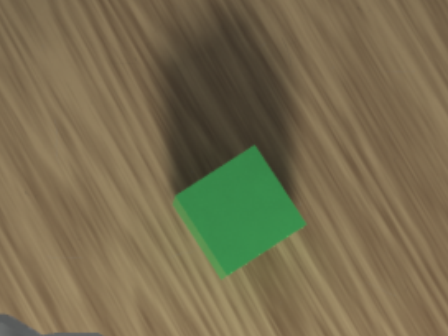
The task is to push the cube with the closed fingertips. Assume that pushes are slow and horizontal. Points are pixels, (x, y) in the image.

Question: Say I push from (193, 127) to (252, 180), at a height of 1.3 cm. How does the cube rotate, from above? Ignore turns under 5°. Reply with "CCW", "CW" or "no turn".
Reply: CW
